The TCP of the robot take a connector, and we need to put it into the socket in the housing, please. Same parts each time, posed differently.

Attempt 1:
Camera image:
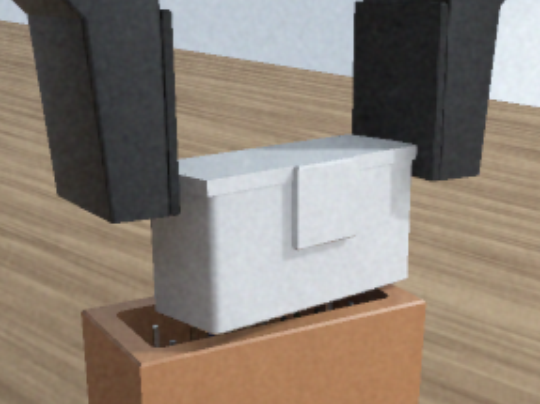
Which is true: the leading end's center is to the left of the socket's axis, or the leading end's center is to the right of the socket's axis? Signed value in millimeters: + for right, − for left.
5

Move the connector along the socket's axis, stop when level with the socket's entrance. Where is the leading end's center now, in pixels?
(287, 302)

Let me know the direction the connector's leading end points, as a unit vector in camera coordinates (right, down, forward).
[0.01, 0.93, 0.36]

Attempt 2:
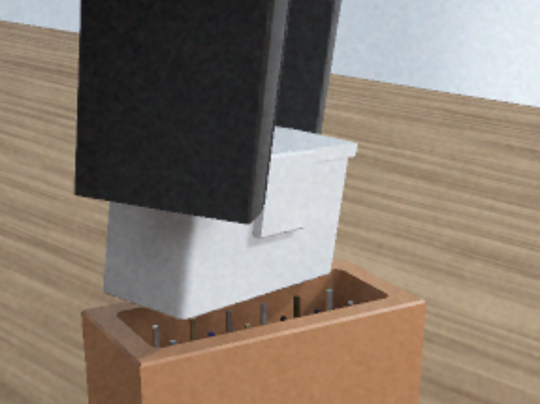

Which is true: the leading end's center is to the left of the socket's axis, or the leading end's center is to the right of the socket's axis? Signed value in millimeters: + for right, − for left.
-4

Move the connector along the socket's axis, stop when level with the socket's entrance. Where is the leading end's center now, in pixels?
(226, 304)

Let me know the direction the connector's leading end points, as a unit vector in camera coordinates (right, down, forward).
[-0.13, 0.93, 0.35]

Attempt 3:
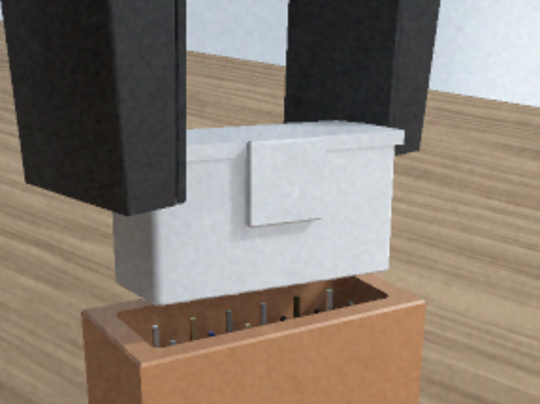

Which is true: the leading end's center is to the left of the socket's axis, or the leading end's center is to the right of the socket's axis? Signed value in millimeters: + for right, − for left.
0

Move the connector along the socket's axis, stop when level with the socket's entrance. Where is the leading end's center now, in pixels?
(255, 304)

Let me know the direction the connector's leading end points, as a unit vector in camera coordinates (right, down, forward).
[-0.01, 0.94, 0.34]

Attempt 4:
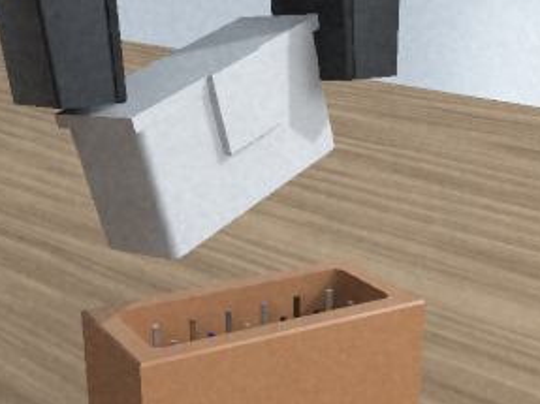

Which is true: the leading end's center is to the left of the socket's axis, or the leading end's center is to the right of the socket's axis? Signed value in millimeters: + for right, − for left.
-4

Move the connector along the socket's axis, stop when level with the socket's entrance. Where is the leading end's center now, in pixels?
(228, 281)

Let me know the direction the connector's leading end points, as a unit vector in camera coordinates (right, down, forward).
[0.21, 0.83, 0.52]

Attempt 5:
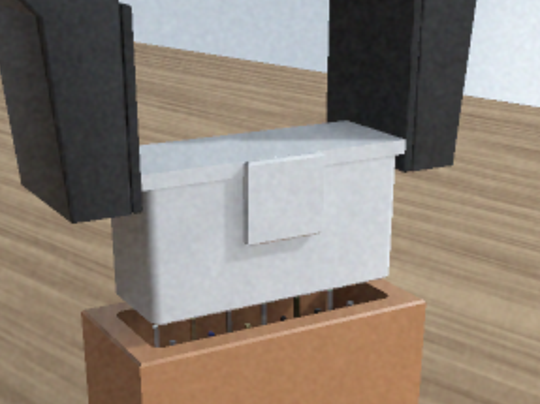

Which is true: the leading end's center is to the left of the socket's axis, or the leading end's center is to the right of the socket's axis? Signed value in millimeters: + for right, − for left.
0

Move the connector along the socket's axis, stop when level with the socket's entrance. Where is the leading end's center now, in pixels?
(255, 304)

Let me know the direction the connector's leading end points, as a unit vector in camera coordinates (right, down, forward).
[0.00, 0.90, 0.43]

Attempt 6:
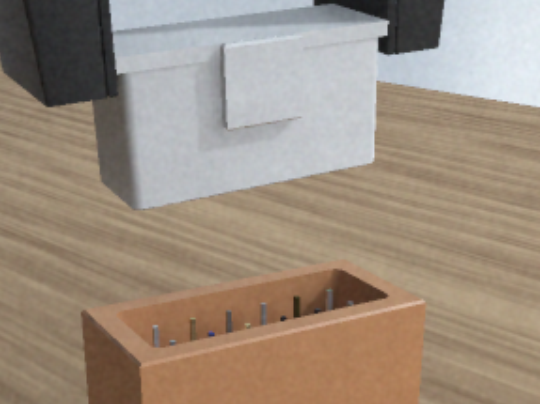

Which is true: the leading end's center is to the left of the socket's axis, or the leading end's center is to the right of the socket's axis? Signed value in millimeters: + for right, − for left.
-2

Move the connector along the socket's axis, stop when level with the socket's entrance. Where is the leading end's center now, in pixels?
(241, 285)

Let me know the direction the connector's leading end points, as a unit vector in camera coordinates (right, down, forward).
[0.02, 0.86, 0.50]

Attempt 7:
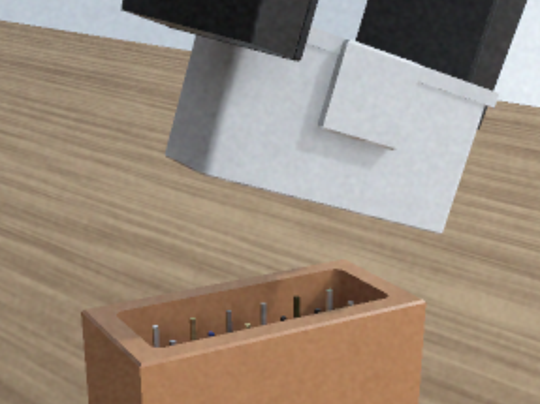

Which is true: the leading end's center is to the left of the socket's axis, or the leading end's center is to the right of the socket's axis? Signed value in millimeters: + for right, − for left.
7

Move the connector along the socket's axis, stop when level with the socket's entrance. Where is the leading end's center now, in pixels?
(305, 312)

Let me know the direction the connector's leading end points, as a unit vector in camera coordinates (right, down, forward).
[-0.28, 0.93, 0.24]

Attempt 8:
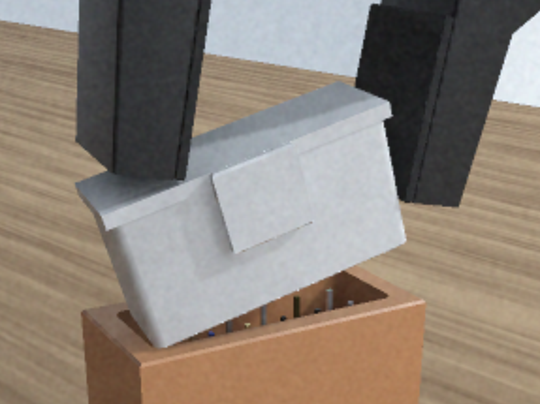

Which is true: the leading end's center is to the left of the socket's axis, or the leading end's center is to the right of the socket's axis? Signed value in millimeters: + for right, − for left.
2

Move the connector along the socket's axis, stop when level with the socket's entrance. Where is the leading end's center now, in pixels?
(267, 313)

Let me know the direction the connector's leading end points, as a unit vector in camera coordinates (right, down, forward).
[0.24, 0.82, 0.52]
